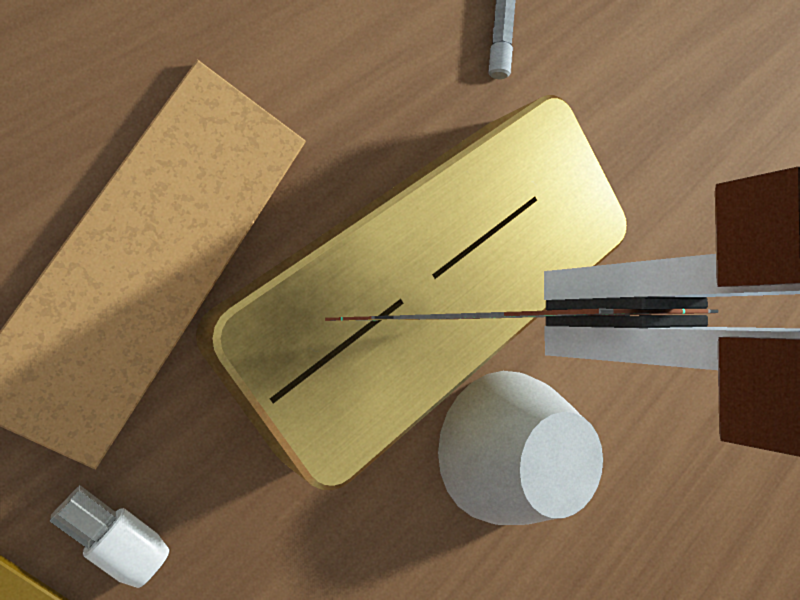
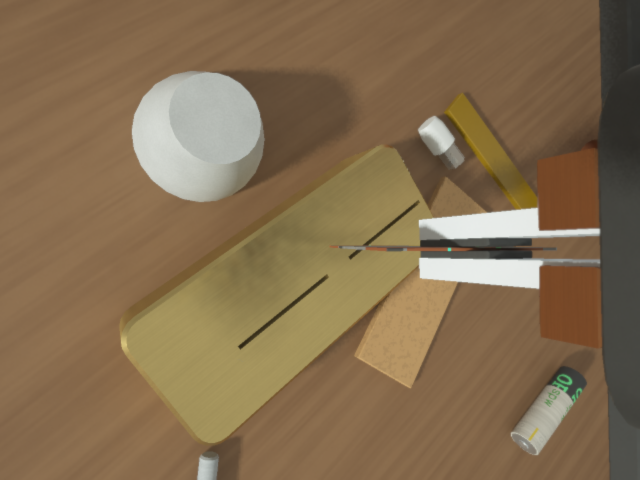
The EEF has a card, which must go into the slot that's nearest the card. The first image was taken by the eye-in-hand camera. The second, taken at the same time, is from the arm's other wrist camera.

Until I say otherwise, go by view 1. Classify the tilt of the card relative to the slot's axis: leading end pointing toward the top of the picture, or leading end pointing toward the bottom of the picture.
Down

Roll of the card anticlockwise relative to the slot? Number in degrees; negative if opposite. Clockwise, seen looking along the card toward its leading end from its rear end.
-35

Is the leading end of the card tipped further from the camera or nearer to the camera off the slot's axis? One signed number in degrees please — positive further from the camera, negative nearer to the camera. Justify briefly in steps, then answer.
Leading end at [395, 318]
50 mm back along its center line: [527, 315]
If it were straight, that would be at [485, 319]
The difference has a component of 46.4 px further from the camera
At about 3.34 px/mm, that's 46.4 / 3.34 = 13.9 mm
Its rear end leans asin(13.9 / 50) = 16° that way, so its leading end points nearer to the camera
Answer: -16

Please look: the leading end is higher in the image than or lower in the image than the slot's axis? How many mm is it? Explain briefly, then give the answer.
Leading end at [395, 318], slot at [340, 348]
Gap along the axis ≈ 15.9 mm
Pushed straight in, it lands at [375, 318]
Its miss has a component of 32.4 px toward the top of the picture
Scale that way ≈ 3.03 px/mm
Offset = 32.4 / 3.03 = 10.7 mm
Answer: Higher, 10.7 mm

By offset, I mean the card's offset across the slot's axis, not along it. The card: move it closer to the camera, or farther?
Closer

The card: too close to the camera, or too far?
Too far

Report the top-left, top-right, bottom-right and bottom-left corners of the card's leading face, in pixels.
[328, 317], [451, 316], [451, 319], [328, 320]

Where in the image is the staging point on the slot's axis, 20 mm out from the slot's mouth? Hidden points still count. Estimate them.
[363, 351]

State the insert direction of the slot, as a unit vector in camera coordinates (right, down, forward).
[-0.44, 0.02, 0.90]

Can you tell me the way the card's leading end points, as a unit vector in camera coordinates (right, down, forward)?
[-0.67, 0.04, 0.74]

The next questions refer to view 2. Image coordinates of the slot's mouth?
[385, 228]

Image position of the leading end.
[383, 246]

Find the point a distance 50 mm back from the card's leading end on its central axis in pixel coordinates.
[424, 247]

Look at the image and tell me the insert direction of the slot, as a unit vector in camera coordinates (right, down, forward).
[-0.44, 0.02, 0.90]

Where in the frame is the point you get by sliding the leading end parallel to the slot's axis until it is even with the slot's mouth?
[365, 246]
